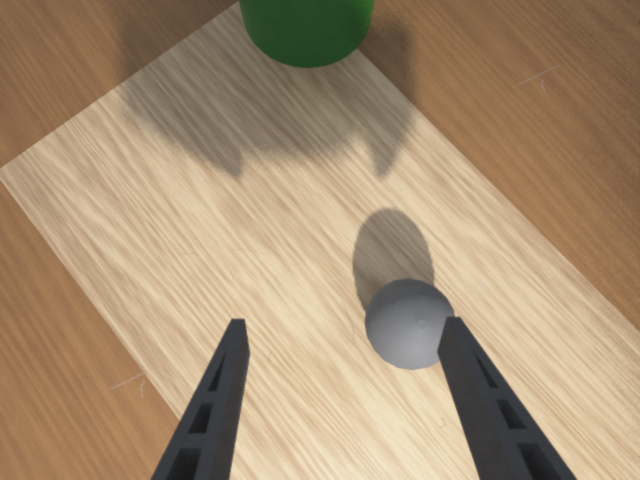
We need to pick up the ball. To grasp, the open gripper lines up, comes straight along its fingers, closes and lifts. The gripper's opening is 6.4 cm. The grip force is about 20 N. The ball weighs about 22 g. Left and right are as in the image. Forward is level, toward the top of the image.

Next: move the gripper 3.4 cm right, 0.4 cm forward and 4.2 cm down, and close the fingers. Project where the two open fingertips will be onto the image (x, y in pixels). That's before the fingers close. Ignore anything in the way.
[341, 320] and [484, 319]

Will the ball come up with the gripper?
Yes.
